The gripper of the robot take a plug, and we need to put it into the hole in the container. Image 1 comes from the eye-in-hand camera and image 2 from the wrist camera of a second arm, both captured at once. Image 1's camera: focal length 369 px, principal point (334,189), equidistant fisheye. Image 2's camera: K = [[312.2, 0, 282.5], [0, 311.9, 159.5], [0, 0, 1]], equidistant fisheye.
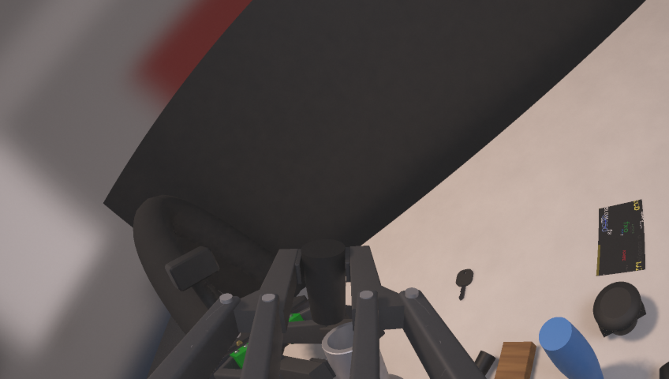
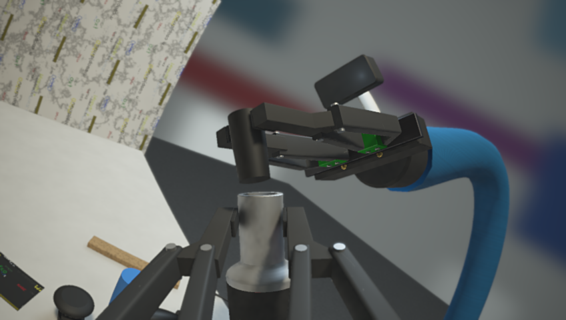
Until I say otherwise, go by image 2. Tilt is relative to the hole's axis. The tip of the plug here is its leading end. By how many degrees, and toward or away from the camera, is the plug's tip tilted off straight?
14 degrees, toward the camera.
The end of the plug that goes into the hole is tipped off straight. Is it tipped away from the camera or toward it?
toward
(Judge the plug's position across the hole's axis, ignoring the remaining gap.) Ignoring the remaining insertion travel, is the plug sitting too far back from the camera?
No.
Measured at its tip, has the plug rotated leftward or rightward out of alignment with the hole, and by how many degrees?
Rightward, 7°
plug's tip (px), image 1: (328,315)
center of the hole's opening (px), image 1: (346,336)
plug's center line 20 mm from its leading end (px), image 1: (325,278)
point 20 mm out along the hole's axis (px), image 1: (332,300)
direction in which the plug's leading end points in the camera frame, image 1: [0.06, 0.96, 0.28]
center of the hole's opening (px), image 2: (260,193)
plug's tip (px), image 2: (254,180)
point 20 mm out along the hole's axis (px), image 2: (259,156)
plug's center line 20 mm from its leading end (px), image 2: (249,142)
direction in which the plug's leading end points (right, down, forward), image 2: [0.17, 0.95, -0.24]
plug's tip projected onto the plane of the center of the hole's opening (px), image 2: (255,196)
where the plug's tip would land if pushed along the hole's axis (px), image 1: (333,328)
